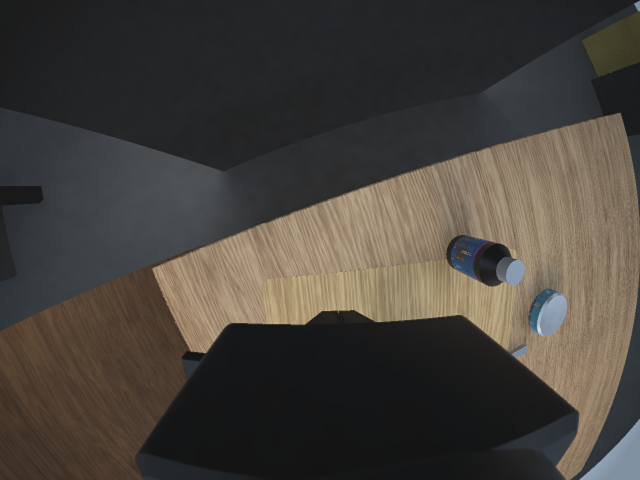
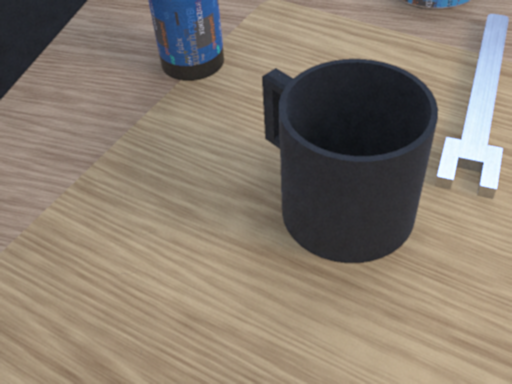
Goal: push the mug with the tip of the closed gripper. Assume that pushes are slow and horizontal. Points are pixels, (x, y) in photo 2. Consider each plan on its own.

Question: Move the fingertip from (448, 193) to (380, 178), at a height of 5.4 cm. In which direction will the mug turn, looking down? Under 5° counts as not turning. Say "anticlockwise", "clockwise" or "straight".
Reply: clockwise

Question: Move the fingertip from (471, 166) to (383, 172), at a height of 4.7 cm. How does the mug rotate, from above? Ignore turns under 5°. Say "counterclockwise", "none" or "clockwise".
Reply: clockwise
